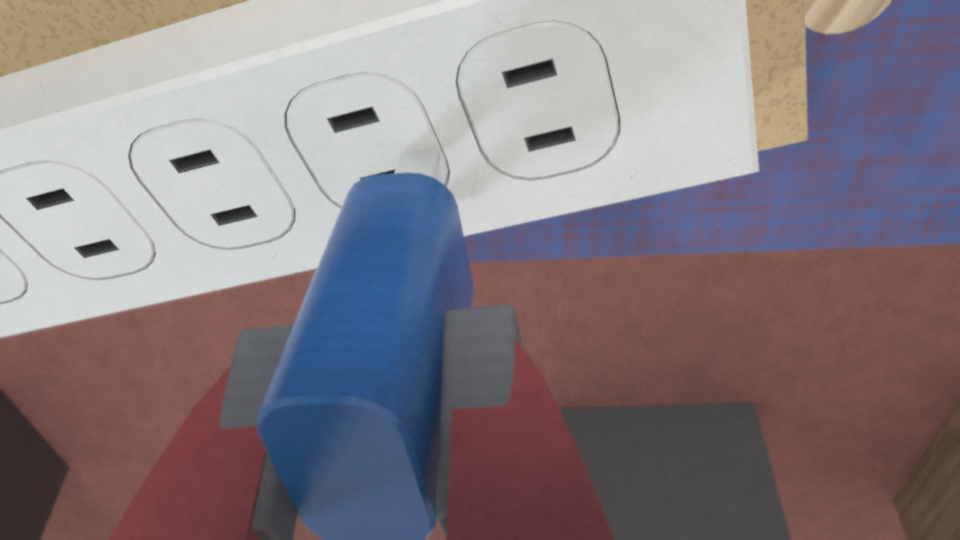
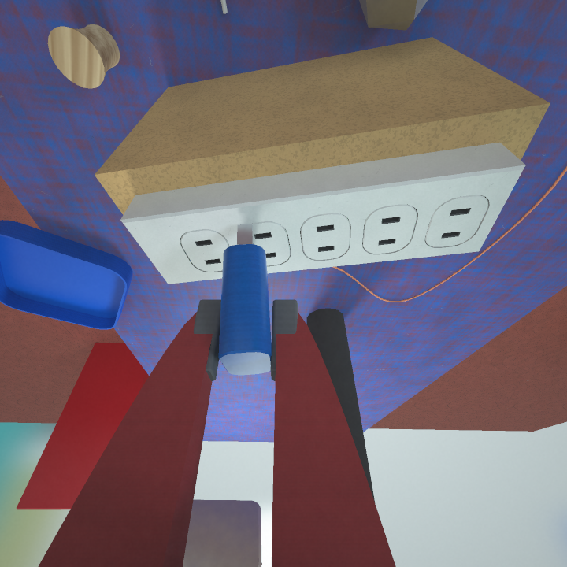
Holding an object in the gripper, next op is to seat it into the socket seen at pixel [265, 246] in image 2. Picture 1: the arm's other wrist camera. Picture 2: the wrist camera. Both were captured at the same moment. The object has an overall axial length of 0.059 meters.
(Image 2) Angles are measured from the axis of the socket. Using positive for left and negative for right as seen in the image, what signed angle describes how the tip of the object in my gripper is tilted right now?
5°

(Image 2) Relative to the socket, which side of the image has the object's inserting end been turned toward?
Left

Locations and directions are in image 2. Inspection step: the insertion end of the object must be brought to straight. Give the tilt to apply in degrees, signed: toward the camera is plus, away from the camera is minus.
-7°

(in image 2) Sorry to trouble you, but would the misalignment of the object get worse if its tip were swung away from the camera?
No

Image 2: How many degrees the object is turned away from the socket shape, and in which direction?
9° clockwise

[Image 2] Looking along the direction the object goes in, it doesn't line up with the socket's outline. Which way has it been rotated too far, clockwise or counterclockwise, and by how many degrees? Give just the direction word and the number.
clockwise 9

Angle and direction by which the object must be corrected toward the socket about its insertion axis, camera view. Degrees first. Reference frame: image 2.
9° counterclockwise

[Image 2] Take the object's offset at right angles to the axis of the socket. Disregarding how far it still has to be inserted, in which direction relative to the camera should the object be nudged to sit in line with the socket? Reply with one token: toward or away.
away

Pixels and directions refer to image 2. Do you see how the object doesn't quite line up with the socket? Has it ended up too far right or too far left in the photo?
It's ended up too far left.

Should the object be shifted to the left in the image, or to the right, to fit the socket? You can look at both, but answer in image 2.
It should be shifted to the right.

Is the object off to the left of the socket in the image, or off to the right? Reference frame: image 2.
It's off to the left.
